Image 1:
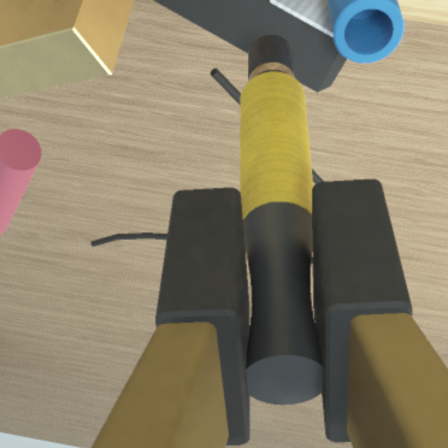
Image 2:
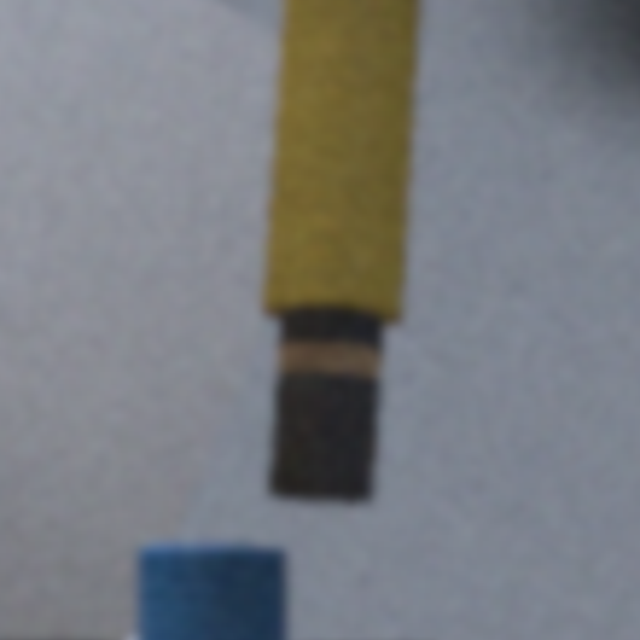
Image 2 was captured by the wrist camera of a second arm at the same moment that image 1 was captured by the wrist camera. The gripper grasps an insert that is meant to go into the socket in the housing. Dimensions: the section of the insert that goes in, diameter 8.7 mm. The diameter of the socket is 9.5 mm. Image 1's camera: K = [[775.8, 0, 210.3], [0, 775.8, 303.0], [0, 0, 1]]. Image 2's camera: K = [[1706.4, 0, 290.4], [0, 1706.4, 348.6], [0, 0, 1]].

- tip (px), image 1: x=270, y=53
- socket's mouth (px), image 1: x=368, y=32
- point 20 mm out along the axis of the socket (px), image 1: x=381, y=85
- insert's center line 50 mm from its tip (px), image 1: x=278, y=233
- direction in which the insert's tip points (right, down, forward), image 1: [0.03, -0.76, 0.65]
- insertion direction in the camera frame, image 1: [0.03, -0.72, 0.69]
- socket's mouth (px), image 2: x=213, y=547
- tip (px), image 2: x=320, y=499
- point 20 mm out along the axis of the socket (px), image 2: x=216, y=329
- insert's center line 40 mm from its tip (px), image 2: x=350, y=32
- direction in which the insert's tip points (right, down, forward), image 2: [-0.07, 0.98, -0.17]
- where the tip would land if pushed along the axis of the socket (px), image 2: x=320, y=541
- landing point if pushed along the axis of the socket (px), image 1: x=270, y=45

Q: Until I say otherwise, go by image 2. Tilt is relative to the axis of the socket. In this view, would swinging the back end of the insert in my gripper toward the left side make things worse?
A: No

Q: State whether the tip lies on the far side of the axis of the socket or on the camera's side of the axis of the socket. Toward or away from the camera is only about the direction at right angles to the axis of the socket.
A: camera's side

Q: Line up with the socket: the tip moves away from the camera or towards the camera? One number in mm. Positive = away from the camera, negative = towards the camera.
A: +17.0

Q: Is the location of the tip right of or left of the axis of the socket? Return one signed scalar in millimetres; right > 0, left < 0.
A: +9.2

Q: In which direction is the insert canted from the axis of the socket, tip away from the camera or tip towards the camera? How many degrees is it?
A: towards, 1°

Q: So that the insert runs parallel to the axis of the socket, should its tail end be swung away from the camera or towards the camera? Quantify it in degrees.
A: towards, 1°
